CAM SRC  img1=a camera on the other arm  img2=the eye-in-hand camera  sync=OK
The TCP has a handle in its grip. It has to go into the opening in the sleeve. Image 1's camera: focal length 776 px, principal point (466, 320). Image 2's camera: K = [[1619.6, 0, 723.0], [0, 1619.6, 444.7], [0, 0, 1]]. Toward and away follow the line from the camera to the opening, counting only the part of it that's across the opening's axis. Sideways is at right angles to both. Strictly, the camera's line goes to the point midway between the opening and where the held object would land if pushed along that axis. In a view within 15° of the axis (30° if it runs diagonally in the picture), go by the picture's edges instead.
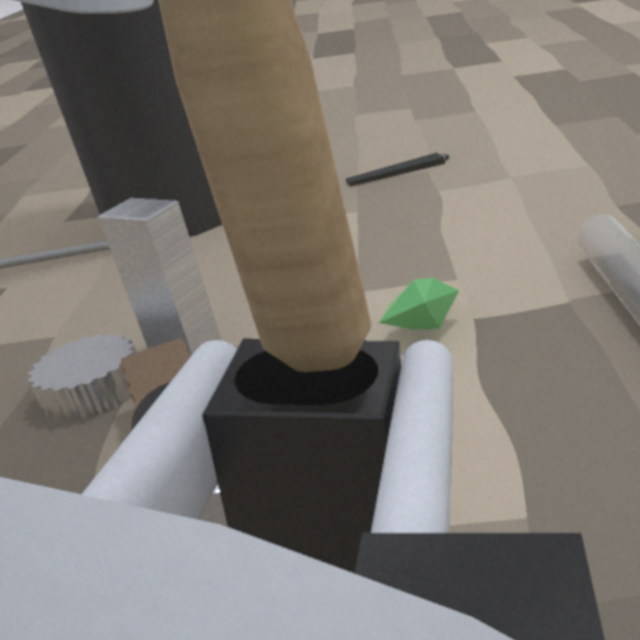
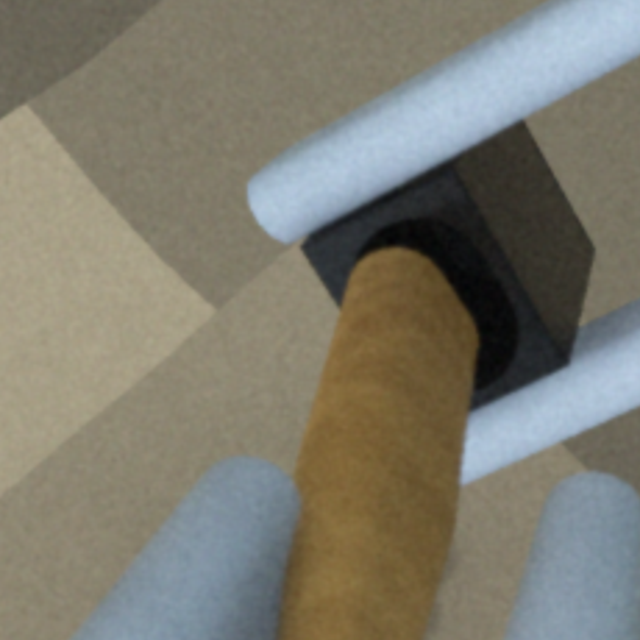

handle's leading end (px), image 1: (323, 358)
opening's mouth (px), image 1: (307, 373)
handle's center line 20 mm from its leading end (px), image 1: (284, 215)
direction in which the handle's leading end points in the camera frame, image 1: [0.13, 0.84, 0.53]
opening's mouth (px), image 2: (436, 308)
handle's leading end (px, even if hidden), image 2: (417, 297)
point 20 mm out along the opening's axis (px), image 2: (398, 388)
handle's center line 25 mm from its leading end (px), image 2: (390, 427)
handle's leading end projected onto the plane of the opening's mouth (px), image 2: (420, 289)
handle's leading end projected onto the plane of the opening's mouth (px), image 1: (325, 372)
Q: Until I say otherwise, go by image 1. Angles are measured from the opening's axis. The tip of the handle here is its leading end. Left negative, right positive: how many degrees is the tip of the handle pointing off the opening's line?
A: 7°
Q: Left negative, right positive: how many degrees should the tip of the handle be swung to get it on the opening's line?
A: -7°
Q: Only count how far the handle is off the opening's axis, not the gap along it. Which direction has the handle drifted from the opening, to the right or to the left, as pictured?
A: It has drifted to the right.
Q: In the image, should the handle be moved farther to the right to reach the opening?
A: No
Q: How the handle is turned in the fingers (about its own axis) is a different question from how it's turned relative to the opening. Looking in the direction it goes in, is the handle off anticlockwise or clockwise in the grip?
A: anticlockwise
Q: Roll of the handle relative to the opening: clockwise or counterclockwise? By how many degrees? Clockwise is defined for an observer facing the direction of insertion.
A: 1 degree counterclockwise
